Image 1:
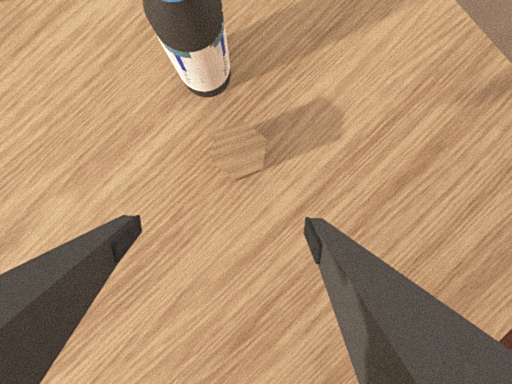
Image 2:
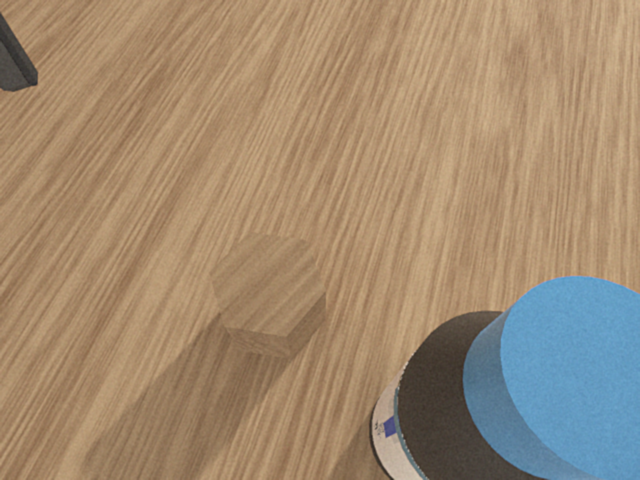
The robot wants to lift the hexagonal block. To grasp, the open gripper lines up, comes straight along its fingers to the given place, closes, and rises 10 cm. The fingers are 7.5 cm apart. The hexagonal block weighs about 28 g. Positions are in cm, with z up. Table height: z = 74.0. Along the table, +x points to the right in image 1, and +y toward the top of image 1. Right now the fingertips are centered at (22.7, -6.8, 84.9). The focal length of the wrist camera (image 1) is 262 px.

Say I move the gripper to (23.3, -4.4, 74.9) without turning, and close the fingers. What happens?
It slips out as the fingers close.

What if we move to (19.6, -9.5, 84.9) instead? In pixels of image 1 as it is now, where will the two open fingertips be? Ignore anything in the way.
(70, 282) and (236, 282)

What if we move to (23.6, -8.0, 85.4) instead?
(157, 250) and (325, 251)
